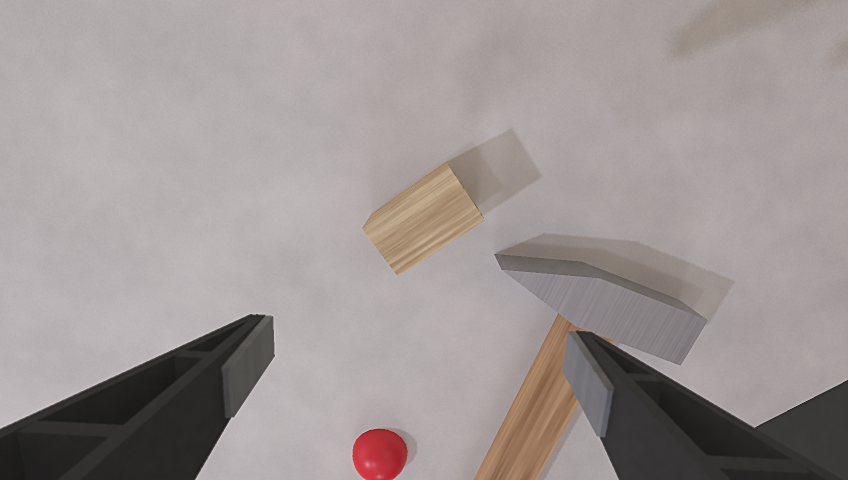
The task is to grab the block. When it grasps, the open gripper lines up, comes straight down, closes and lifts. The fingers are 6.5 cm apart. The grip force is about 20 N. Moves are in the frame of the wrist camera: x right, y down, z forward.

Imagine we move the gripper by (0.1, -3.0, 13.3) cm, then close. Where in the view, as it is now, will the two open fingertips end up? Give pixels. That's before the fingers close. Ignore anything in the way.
(361, 223) and (485, 229)

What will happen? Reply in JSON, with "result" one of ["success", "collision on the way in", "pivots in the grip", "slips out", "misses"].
{"result": "success"}

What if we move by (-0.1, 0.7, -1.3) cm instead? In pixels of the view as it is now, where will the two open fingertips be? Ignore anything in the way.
(246, 386) and (578, 403)

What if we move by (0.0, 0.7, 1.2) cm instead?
(290, 351) and (549, 365)

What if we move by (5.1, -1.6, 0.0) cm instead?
(503, 264) and (793, 279)

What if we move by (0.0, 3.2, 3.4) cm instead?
(312, 417) and (529, 429)

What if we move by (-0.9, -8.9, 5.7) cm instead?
(301, 47) and (486, 57)

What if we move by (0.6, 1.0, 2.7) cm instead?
(326, 351) and (556, 363)

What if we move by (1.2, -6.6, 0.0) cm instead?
(326, 42) and (615, 57)

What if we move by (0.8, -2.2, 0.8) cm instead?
(316, 238) and (585, 252)
